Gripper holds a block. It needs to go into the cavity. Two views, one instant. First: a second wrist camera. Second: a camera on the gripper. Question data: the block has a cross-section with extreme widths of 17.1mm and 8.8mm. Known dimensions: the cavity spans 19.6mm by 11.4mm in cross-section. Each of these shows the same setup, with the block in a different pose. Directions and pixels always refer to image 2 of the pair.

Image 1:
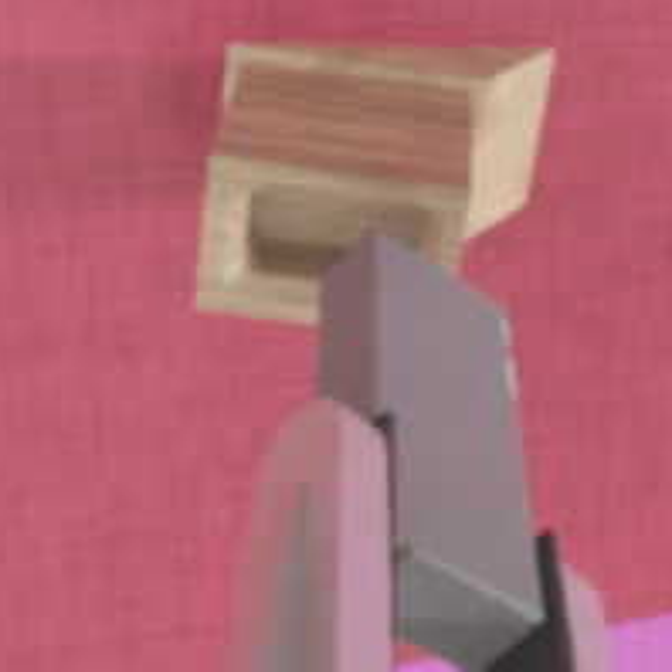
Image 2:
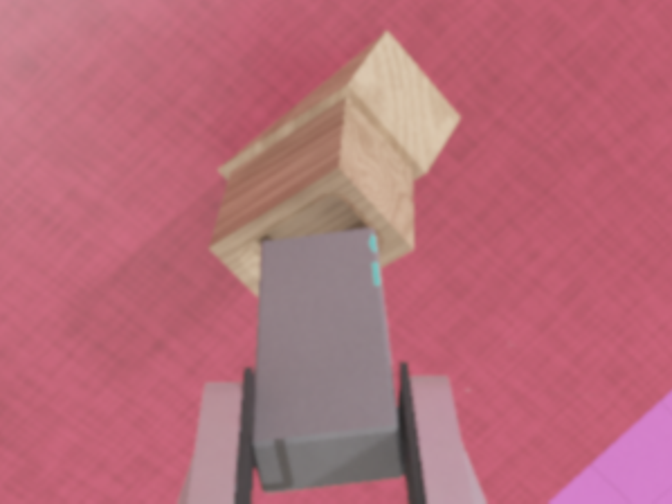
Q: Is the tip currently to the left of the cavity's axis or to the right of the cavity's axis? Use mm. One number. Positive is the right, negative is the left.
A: 1.9
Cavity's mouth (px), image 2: [310, 248]

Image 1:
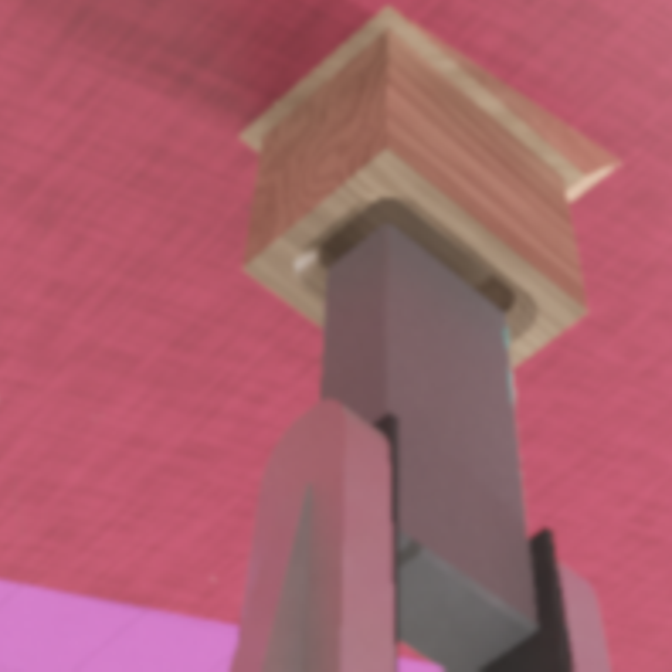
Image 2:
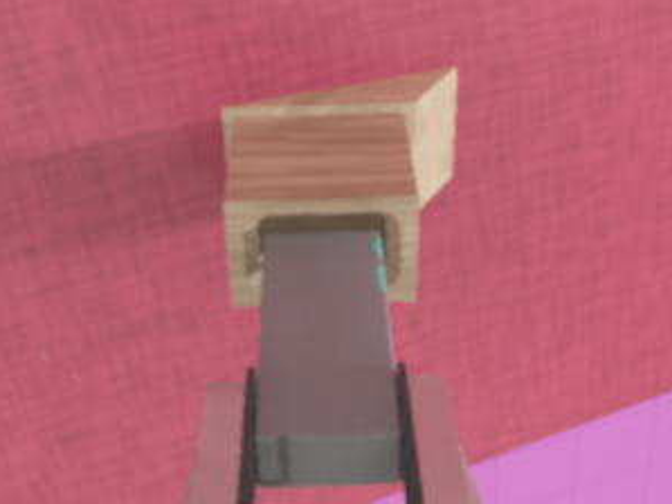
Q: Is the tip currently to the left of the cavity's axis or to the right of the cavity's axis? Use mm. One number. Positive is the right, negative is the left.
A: 0.0
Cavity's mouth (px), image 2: [322, 253]

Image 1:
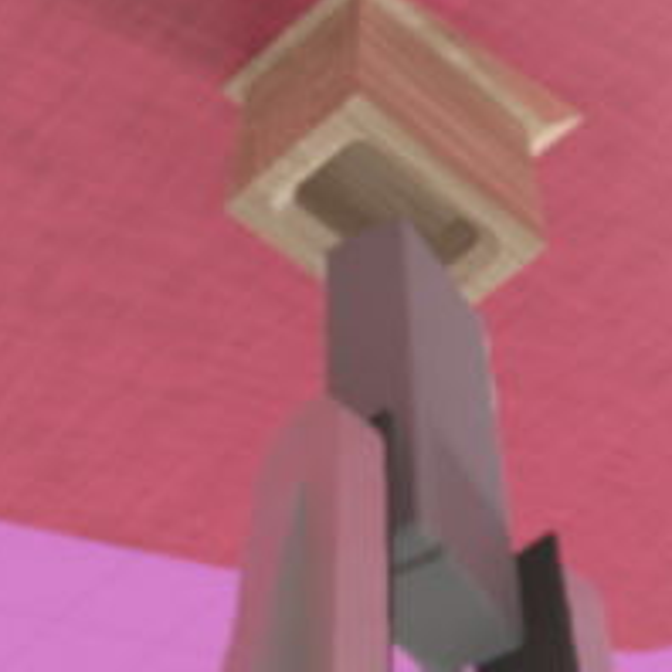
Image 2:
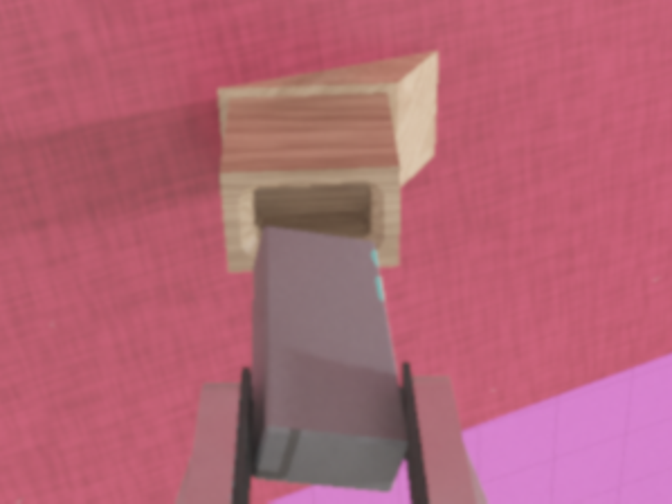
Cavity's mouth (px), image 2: [312, 220]

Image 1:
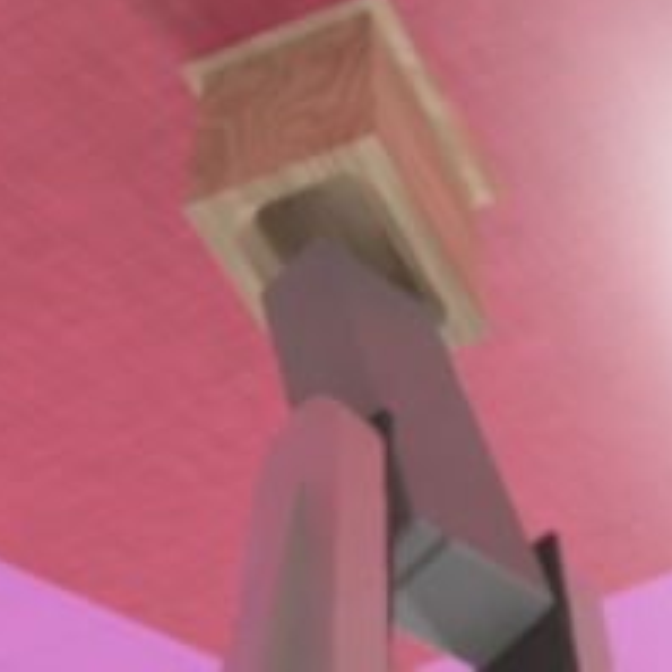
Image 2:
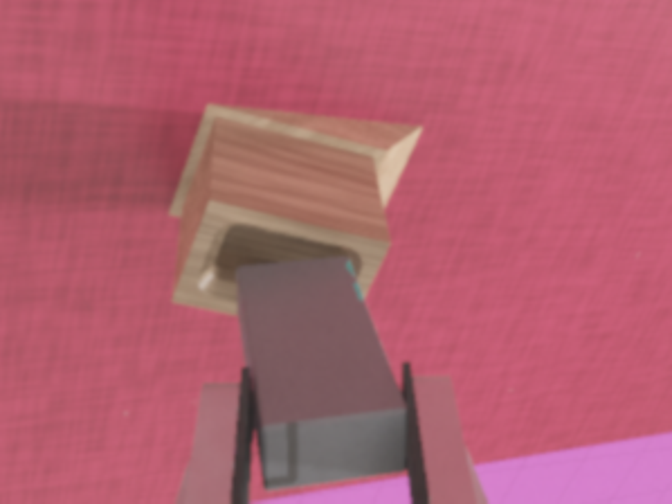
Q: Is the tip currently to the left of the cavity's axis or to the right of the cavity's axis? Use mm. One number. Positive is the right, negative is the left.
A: 1.8
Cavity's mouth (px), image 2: [280, 272]

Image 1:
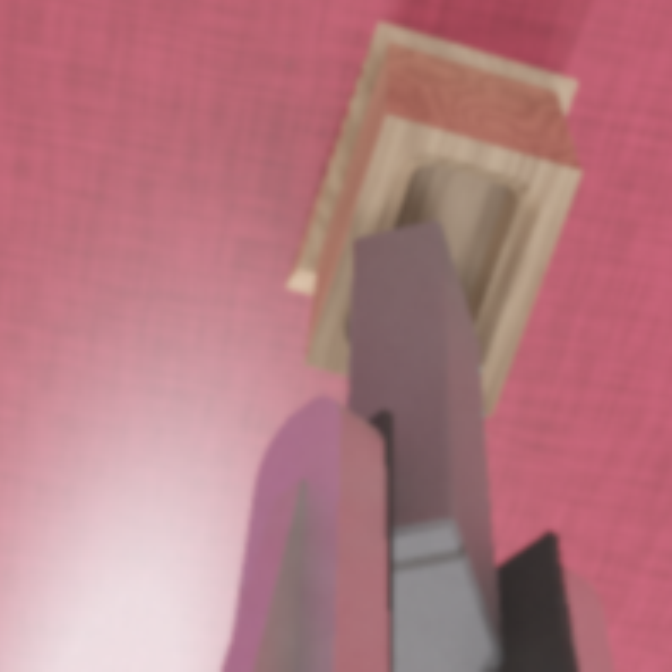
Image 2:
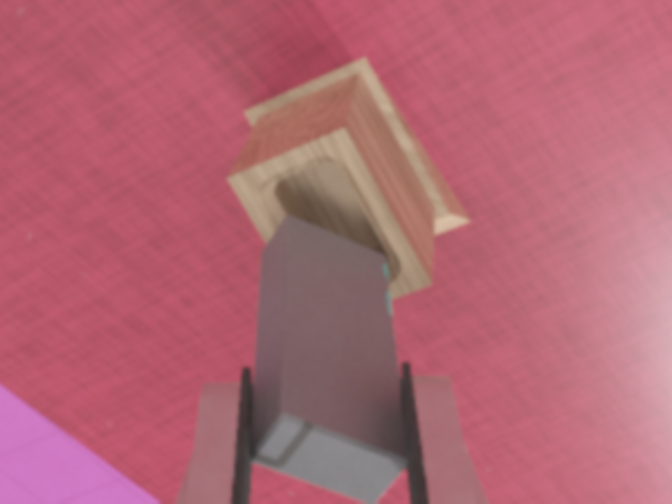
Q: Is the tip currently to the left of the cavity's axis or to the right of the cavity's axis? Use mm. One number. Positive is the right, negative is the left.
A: -0.1
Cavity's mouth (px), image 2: [329, 231]
